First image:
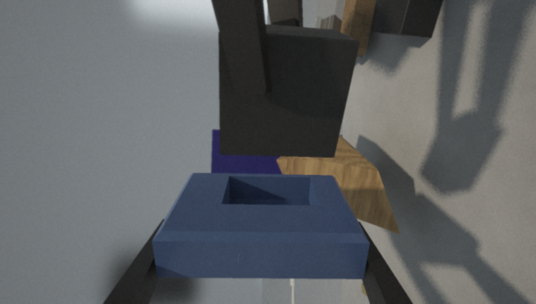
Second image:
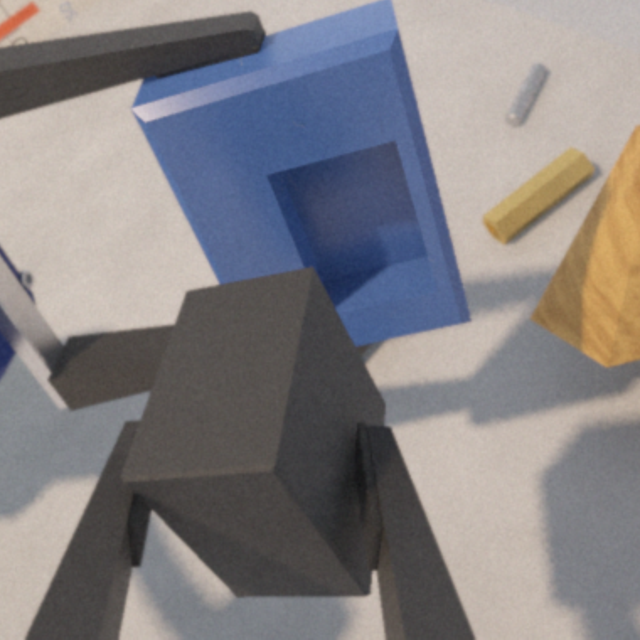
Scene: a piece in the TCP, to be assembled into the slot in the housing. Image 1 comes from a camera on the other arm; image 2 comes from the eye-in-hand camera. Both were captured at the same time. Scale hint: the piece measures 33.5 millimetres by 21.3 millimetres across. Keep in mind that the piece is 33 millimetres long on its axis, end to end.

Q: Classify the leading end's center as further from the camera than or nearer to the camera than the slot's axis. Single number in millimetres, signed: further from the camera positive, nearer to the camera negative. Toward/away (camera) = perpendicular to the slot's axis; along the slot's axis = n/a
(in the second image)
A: 3.8
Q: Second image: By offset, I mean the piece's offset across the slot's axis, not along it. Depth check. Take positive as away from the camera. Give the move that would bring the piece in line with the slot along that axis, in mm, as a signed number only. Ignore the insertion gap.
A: -3.8
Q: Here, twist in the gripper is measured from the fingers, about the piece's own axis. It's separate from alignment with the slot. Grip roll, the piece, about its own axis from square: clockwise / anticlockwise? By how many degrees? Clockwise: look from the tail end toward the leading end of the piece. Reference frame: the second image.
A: Anticlockwise, 26°
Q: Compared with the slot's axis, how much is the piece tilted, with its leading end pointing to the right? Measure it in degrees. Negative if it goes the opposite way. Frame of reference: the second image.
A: 8
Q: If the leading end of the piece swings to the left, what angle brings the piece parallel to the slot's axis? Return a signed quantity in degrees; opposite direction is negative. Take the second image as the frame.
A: 8
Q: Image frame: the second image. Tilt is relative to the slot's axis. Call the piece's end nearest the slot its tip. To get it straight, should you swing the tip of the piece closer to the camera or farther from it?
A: farther
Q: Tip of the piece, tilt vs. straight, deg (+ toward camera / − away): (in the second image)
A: 5°
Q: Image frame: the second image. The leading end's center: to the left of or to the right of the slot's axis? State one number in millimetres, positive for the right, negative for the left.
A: -11.7
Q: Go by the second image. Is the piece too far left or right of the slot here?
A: left
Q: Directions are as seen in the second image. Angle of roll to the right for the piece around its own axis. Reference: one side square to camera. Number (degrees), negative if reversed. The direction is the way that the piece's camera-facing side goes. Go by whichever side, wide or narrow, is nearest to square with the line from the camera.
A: -30
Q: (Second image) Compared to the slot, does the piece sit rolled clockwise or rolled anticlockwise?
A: Anticlockwise
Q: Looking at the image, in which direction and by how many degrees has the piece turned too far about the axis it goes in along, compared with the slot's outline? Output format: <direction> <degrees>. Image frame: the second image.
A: counterclockwise 4
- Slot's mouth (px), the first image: (270, 189)
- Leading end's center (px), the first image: (274, 140)
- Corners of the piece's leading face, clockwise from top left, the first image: (225, 125), (316, 128), (331, 157), (221, 154)
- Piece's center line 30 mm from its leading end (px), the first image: (284, 41)
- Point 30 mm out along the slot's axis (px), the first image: (272, 114)
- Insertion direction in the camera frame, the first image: [-0.03, 0.93, 0.36]
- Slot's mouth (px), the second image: (356, 236)
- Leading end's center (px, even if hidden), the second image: (291, 347)
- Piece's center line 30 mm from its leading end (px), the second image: (256, 521)
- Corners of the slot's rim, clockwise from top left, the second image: (266, 175), (395, 140), (437, 291), (324, 316)
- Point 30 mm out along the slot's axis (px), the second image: (365, 355)
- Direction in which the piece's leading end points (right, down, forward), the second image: [0.16, -0.68, 0.72]
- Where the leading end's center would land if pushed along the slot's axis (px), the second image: (294, 253)
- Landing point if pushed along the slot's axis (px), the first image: (272, 205)
